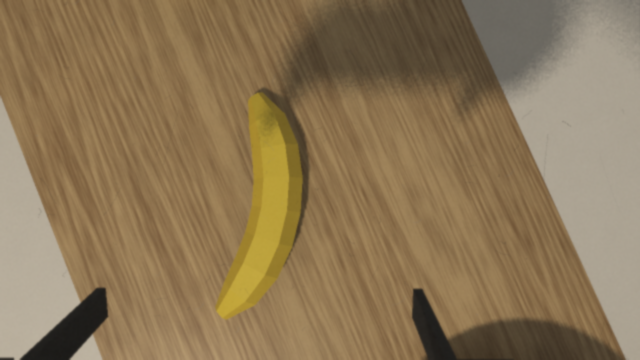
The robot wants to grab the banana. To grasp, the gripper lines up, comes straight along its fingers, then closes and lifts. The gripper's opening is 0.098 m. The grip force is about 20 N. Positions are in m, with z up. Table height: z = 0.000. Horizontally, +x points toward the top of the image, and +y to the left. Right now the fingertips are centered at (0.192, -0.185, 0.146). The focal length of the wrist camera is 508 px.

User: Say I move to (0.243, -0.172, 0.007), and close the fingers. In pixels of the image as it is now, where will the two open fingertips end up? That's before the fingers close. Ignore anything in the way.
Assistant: (185, 176) and (347, 176)

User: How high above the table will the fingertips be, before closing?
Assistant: 0.007 m

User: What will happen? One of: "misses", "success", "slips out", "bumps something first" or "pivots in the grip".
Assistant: success
